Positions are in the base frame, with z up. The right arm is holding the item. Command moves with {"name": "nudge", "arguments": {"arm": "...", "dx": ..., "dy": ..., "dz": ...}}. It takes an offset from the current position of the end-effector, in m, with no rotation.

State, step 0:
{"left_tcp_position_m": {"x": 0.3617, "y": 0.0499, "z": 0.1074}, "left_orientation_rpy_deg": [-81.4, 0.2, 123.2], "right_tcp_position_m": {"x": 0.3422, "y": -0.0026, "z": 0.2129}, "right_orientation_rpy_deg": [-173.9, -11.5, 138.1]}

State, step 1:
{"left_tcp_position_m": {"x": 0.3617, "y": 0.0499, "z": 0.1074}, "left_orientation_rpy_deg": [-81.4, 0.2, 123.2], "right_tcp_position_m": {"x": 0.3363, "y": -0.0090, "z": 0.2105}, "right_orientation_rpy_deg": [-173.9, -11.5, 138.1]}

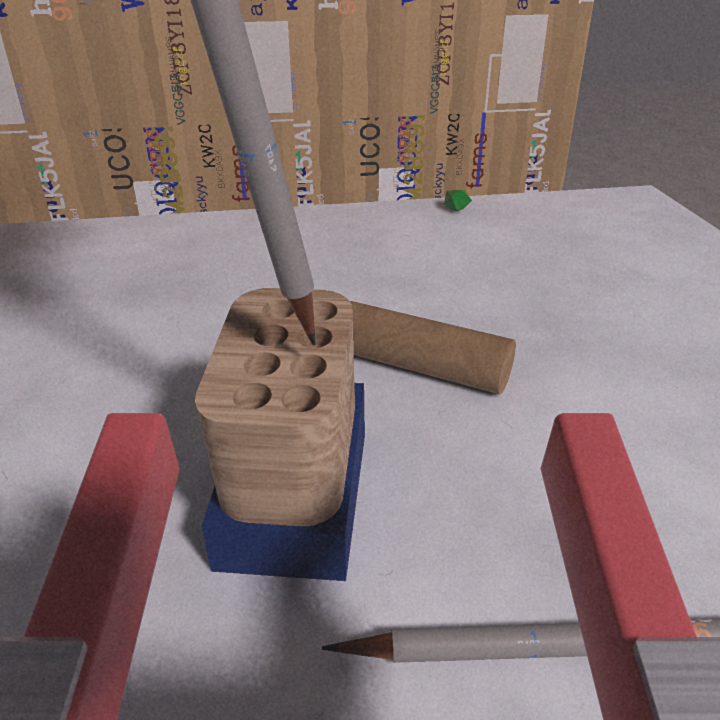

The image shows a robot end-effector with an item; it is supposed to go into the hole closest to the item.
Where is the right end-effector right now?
{"x": 0.3363, "y": -0.0090, "z": 0.2105}
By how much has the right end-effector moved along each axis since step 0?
{"x": -0.0059, "y": -0.0064, "z": -0.0024}
